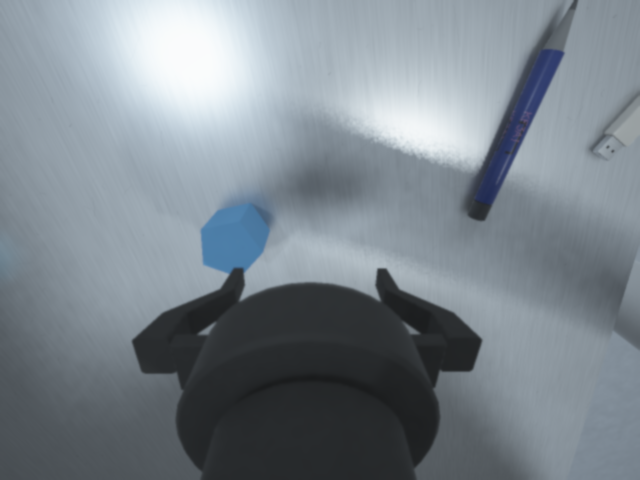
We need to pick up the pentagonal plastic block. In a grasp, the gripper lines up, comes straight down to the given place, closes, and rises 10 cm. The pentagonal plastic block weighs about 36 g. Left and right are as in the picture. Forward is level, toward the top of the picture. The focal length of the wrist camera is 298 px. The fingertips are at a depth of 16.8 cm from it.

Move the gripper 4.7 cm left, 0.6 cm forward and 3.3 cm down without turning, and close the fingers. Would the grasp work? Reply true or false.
true
